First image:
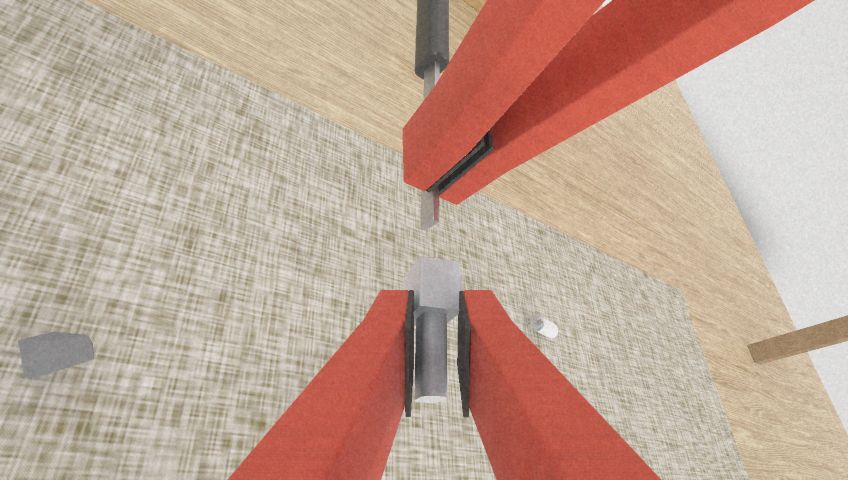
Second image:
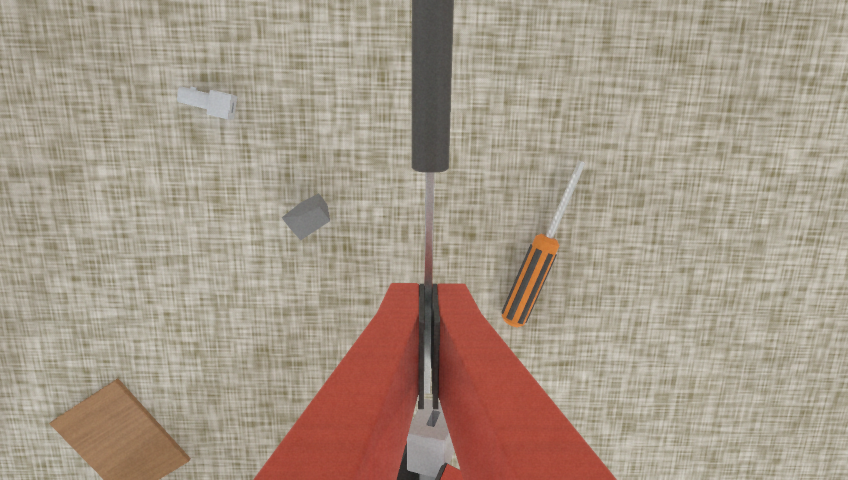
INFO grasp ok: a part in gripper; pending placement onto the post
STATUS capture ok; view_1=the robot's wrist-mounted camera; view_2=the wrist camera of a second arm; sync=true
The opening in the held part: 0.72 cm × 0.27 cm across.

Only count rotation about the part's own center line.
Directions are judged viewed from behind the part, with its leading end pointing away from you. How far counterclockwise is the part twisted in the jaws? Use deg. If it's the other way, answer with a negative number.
-19
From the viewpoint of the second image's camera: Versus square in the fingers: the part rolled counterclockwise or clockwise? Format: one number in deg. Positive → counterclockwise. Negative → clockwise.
19
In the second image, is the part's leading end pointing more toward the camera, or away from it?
Toward
